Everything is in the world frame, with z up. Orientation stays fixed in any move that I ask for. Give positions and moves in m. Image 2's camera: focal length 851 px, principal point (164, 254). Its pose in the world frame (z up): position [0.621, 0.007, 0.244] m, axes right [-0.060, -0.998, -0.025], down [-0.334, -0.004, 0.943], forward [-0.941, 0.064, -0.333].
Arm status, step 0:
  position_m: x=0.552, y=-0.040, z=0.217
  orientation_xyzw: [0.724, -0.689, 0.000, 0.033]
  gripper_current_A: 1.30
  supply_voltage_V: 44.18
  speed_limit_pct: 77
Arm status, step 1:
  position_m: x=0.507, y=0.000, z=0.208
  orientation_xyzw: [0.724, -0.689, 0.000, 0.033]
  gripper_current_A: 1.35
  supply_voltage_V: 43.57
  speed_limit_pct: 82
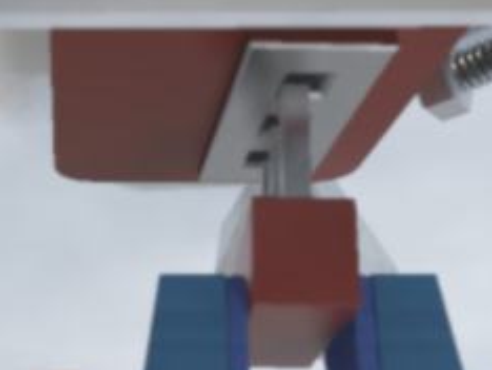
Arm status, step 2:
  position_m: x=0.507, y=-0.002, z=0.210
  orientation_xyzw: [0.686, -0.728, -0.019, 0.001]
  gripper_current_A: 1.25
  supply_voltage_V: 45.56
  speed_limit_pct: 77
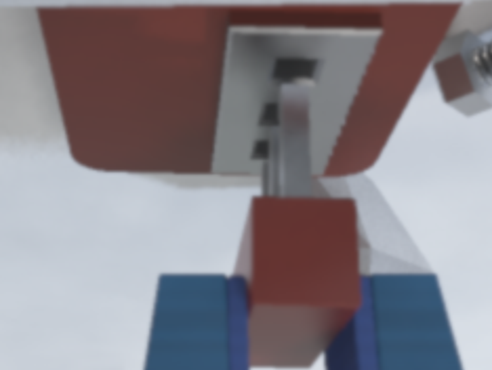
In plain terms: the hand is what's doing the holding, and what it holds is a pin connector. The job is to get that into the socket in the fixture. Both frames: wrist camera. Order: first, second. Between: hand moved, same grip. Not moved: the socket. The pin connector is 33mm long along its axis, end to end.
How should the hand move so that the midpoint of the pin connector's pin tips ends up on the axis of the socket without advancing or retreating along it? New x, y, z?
x=0.508, y=-0.002, z=0.210
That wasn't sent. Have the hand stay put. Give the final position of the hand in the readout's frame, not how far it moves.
x=0.507, y=-0.002, z=0.210
